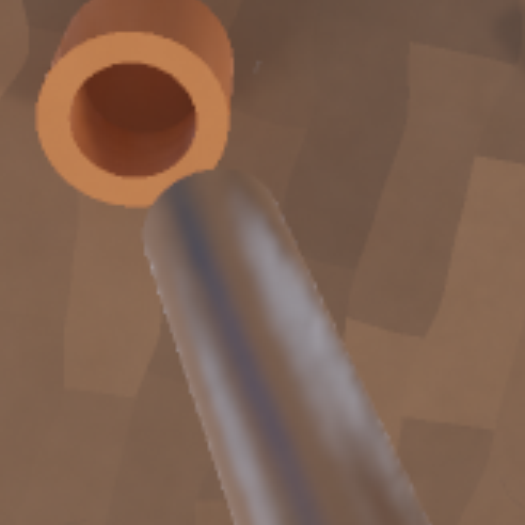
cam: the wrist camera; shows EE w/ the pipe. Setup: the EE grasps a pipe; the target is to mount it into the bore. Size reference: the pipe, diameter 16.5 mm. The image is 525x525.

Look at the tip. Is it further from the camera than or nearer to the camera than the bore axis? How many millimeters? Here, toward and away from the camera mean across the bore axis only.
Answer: 3 mm nearer
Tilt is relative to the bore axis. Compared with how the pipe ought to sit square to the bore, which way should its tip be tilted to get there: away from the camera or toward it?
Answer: Away from the camera
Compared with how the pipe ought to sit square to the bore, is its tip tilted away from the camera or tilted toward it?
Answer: Toward it
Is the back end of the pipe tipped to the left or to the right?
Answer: right
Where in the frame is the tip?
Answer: (211, 227)
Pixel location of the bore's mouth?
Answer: (133, 121)
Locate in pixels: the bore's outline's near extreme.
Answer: (142, 63)
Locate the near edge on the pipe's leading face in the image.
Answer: (224, 168)
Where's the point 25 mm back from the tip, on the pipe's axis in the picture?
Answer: (260, 349)
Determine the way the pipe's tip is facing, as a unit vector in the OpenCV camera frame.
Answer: [-0.38, -0.46, 0.80]
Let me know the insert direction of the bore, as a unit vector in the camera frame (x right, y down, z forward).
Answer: [-0.15, -0.35, 0.93]
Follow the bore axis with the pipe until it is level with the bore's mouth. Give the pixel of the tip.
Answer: (221, 115)
